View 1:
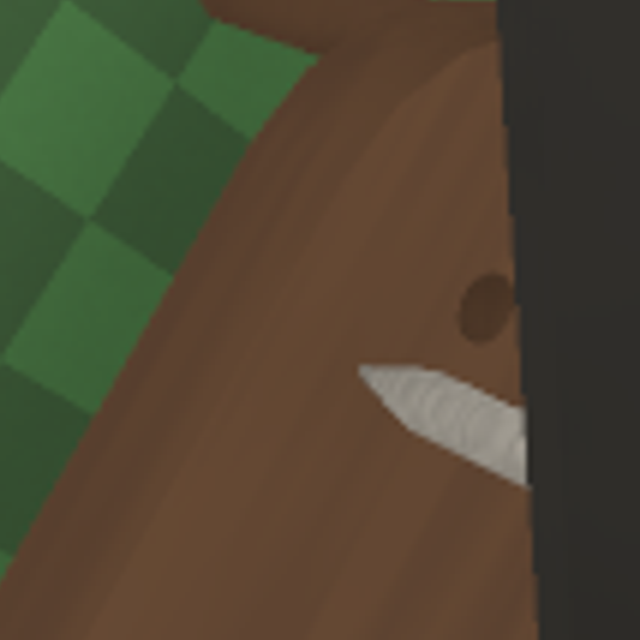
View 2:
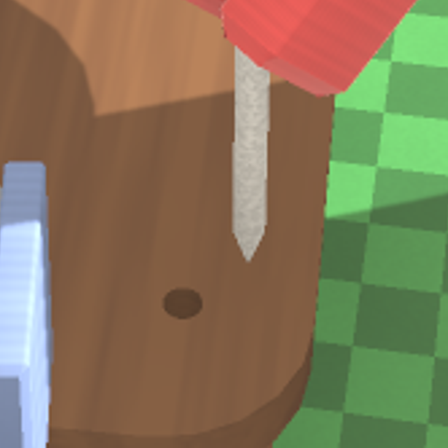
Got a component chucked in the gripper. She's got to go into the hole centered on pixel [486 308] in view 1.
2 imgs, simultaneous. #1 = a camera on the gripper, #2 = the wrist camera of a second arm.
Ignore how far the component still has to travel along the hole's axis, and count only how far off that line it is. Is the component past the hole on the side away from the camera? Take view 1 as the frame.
No
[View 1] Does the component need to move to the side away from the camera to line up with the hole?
Yes
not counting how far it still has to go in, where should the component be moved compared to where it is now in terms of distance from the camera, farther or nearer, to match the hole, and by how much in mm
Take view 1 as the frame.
farther, 6.4 mm
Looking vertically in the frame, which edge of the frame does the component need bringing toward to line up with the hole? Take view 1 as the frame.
The top edge
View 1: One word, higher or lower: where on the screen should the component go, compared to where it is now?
higher
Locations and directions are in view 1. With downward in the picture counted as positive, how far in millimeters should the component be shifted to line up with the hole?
-5.4 mm
